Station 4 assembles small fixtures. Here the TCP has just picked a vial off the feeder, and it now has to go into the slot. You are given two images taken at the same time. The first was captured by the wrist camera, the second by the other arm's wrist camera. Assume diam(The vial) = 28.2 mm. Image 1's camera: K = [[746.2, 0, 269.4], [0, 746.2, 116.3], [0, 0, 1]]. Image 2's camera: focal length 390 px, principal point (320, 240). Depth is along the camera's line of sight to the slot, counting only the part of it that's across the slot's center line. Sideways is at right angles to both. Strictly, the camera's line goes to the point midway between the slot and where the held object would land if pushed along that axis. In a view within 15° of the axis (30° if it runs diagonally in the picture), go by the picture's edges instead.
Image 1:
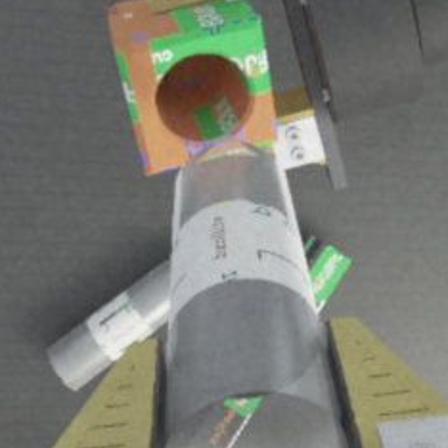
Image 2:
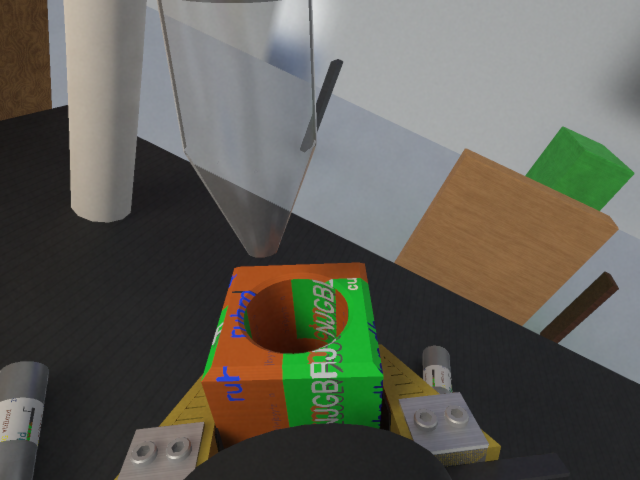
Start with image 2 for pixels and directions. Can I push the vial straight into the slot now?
Not yet. Tilt the vial's rear end 8.7° toward the viewer, pivoting on its tip. Move the vial 6.6 mm to the right and 0.9 mm away from the viewer. Then slide it straight in.
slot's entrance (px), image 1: (204, 99)
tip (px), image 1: (227, 146)
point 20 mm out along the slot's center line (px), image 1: (216, 126)
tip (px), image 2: (262, 250)
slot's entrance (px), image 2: (296, 308)
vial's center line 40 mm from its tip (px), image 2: (244, 71)
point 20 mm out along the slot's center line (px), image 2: (289, 248)
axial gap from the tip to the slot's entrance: 21.0 mm
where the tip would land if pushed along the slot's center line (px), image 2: (272, 314)
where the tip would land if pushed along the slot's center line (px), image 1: (213, 117)
